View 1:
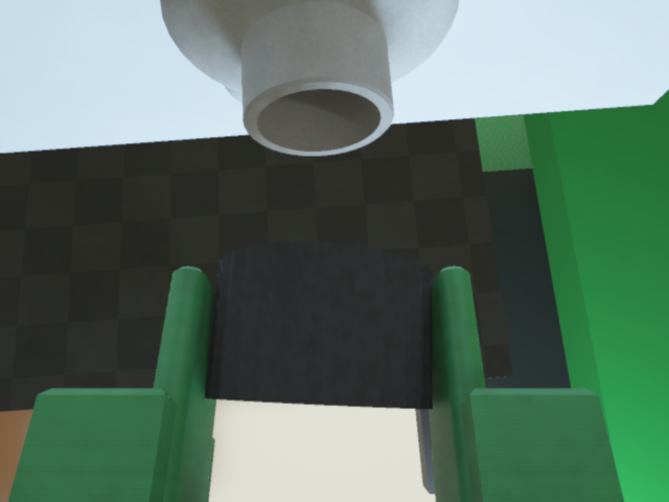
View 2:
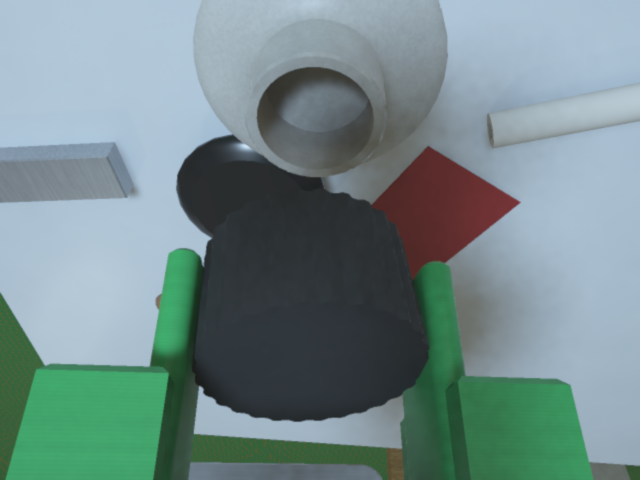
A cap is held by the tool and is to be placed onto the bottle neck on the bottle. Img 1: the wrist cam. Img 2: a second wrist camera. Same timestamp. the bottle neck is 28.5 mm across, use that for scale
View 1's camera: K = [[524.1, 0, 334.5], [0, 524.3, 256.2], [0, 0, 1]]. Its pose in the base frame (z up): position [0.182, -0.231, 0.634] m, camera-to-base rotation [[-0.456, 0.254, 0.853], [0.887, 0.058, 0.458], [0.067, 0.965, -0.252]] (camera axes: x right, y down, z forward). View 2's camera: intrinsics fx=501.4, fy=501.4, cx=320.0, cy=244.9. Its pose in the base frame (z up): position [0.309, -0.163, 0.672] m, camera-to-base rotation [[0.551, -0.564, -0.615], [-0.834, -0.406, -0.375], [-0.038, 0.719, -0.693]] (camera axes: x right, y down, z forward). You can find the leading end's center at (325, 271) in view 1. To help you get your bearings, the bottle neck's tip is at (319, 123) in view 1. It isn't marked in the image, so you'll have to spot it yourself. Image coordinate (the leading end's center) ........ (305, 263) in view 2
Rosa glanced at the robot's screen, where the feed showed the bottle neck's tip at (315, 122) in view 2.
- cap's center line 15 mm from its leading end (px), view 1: (320, 367)
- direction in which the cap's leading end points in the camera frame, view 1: [0.05, -0.96, 0.26]
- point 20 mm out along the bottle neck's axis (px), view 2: (309, 186)
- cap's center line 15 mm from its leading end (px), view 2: (310, 340)
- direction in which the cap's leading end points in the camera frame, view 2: [-0.07, -0.73, 0.68]
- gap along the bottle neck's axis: 30.5 mm
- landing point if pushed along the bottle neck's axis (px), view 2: (313, 155)
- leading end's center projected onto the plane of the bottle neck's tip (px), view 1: (314, 100)
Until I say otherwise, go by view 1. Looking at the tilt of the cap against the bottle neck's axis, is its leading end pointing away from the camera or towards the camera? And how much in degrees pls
0 degrees
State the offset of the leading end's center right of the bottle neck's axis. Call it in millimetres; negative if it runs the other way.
-0.5
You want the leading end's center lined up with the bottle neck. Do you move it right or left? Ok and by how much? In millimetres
0.5 mm right
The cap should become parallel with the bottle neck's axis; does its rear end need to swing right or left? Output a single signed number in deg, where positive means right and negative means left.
6
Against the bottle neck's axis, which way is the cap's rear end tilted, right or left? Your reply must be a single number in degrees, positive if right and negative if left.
-6
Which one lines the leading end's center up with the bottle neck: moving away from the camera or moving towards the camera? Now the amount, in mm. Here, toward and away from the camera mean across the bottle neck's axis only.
8.1 mm away
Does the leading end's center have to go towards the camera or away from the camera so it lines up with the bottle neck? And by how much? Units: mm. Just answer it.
8.1 mm away
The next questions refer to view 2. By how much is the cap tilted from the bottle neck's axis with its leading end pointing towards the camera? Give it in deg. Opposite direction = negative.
1
